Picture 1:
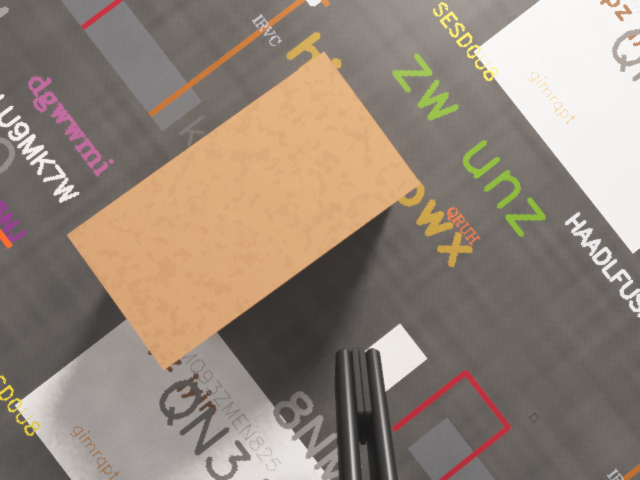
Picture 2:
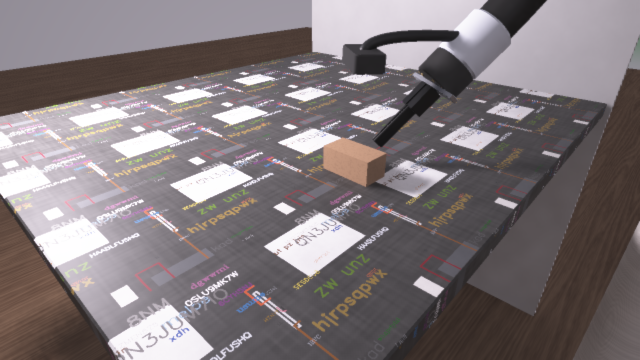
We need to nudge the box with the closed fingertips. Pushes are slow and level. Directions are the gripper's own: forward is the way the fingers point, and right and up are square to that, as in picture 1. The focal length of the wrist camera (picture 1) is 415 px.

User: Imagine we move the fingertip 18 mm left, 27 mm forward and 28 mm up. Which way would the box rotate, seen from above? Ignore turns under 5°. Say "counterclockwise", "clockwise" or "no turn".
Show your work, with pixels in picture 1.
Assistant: The push goes from (356, 365) to (284, 212).
In picture 1, it goes mostly up.
The center of mass is at (255, 215). Projected to the push's height, it's at (248, 211).
The push's line passes right of the center of mass.
Pushing up, right of the center of mass, turns it counterclockwise.
Answer: counterclockwise

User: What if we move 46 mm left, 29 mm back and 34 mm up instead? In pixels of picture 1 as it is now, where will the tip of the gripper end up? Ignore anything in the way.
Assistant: (69, 421)

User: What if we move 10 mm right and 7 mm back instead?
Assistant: (399, 390)
